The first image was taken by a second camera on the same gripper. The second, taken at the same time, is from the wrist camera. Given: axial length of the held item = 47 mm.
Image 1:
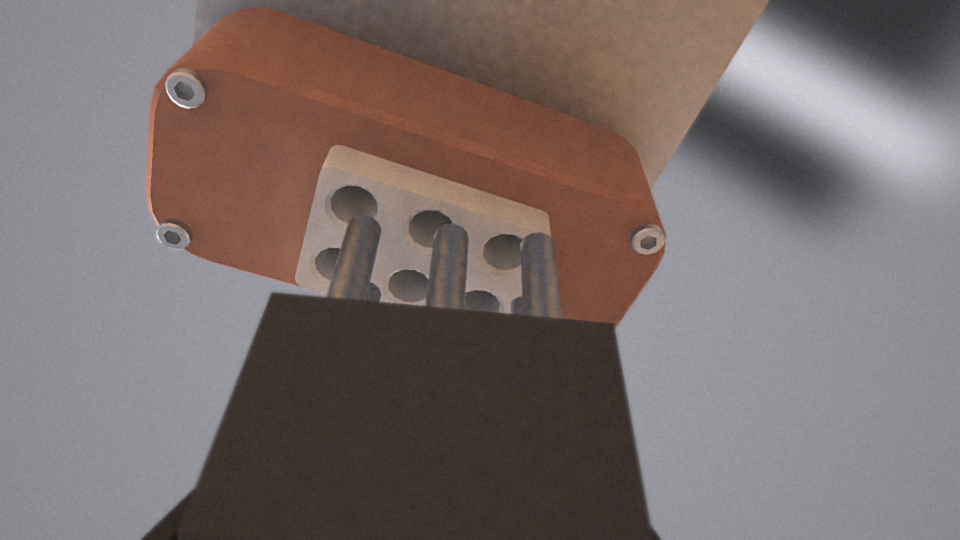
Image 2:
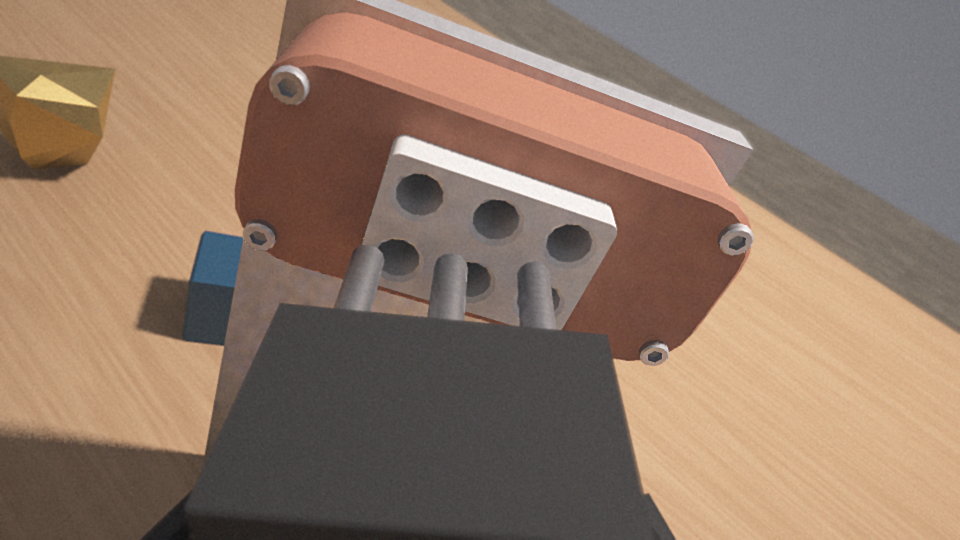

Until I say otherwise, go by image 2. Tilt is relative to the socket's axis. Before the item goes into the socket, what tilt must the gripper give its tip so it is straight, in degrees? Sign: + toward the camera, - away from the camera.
+2°
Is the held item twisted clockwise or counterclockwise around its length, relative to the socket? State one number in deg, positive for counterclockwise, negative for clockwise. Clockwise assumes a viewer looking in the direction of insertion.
14
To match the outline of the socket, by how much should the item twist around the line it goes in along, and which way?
Clockwise, 14°.
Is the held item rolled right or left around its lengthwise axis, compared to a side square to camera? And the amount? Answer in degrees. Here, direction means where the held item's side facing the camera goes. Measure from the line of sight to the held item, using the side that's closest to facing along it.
0°
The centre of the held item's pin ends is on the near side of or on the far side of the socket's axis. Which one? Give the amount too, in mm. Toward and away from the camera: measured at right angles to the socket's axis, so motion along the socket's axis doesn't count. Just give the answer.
far side, 4.2 mm
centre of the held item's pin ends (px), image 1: [448, 270]
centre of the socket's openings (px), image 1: [419, 261]
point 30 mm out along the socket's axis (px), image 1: [395, 415]
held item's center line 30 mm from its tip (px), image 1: [431, 450]
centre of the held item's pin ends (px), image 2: [447, 300]
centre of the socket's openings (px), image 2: [482, 253]
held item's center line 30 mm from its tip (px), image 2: [431, 460]
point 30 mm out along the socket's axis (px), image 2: [477, 398]
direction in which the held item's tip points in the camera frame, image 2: [0.02, -0.55, 0.83]
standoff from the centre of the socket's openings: 6.8 mm
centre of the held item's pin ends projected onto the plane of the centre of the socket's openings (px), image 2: [450, 273]
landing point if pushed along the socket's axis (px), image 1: [451, 242]
